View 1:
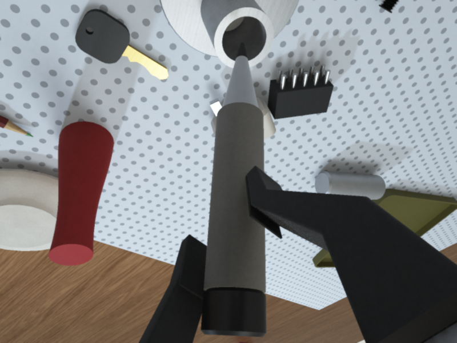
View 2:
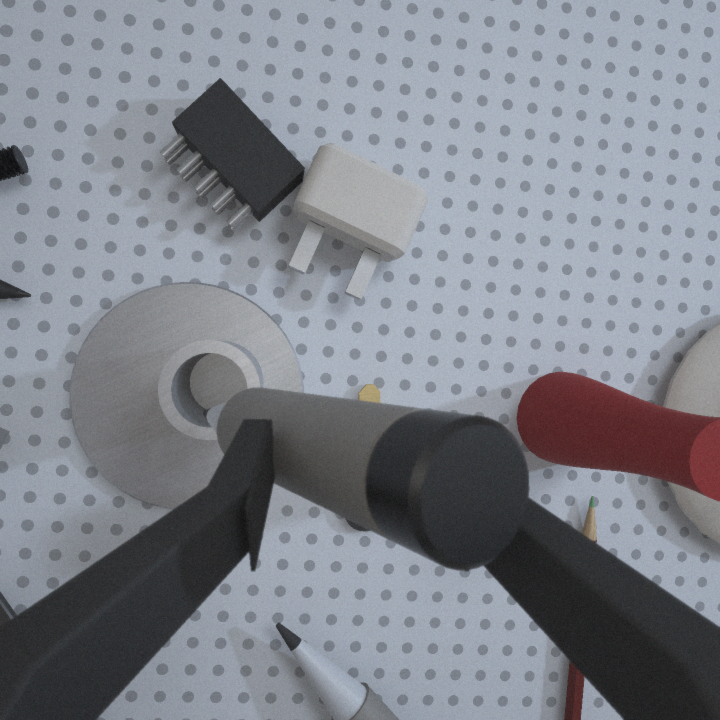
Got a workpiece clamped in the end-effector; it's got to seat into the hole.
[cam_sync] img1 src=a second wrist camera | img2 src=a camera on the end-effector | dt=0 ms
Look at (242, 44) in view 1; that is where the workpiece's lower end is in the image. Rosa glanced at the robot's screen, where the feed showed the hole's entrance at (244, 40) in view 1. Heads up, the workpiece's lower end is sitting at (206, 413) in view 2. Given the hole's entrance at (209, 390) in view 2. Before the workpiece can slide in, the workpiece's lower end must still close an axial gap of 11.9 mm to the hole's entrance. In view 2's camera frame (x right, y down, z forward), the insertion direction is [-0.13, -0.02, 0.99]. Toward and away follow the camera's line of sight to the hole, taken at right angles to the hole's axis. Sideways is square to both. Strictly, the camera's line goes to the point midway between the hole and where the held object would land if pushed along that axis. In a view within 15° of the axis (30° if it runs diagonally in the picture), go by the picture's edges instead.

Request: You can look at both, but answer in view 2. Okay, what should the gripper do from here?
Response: Tilt the workpiece's tail end 21.7 deg left, pivoting on its leading end. Move the workpiece 5.5 mm up in the image. Then slide it straight in.

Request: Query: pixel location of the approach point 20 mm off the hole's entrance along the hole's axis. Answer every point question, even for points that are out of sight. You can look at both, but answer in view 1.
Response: (255, 59)

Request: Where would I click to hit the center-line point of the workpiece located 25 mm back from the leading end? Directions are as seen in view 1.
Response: (240, 86)

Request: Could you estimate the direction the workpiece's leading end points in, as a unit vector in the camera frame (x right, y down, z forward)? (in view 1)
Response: [0.04, -0.88, 0.47]

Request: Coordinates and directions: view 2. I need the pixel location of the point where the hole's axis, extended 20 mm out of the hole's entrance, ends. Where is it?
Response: (201, 395)

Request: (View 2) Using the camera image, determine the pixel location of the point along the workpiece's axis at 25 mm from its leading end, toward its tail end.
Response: (234, 421)

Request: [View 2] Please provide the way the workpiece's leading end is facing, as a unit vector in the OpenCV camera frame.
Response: [-0.49, -0.01, 0.87]

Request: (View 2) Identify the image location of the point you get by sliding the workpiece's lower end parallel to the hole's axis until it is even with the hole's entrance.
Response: (210, 408)

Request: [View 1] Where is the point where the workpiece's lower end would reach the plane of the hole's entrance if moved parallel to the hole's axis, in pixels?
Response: (236, 33)
